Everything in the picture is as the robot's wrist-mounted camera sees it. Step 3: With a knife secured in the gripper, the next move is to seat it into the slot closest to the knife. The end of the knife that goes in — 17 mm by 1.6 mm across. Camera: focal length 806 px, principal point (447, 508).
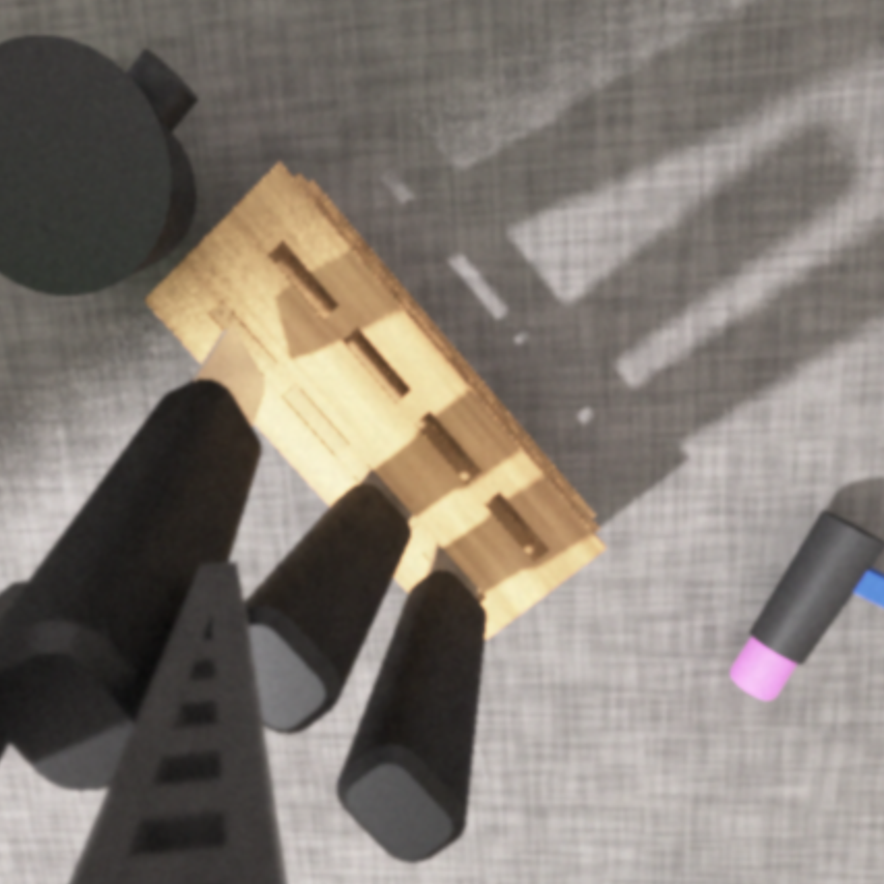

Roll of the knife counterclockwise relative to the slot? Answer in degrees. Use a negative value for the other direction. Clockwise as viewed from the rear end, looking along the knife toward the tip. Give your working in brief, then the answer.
Across its tip, its midline runs from (232, 326) to (263, 380)
Matched to the slot, that would run from (225, 331) to (270, 375)
So it's rolled about 17° clockwise
Answer: -17

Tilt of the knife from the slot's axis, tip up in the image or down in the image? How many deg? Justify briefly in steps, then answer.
Tip at (248, 353)
50 mm back along its center line: (215, 421)
If it were straight, that would be at (161, 372)
The difference has a component of 57.9 px down in the image
At about 5.44 px/mm, that's 57.9 / 5.44 = 10.6 mm
Its rear end leans asin(10.6 / 50) = 12° that way, so its tip points up in the image
Answer: up, 12°

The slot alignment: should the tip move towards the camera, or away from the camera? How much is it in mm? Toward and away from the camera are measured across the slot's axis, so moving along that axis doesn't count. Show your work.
Tip at (248, 353), slot at (242, 338)
Gap along the axis ≈ 9.4 mm
Pushed straight in, it lands at (260, 351)
Its miss has a component of 14.2 px towards the camera
Scale that way ≈ 3.77 px/mm
Offset = 14.2 / 3.77 = 3.8 mm
Answer: away, 3.8 mm

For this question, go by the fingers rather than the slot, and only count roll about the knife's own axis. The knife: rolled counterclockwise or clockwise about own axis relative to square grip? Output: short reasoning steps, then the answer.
Across its tip, its midline runs from (232, 326) to (263, 380)
Square in the fingers, that would run from (243, 323) to (253, 382)
So it's rolled about 21° counterclockwise
Answer: counterclockwise

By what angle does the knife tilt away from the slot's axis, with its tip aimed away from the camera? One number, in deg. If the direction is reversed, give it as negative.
9

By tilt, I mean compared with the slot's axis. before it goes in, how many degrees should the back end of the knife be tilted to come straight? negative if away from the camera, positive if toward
-9°
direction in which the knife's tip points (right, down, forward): [-0.10, -0.43, 0.90]
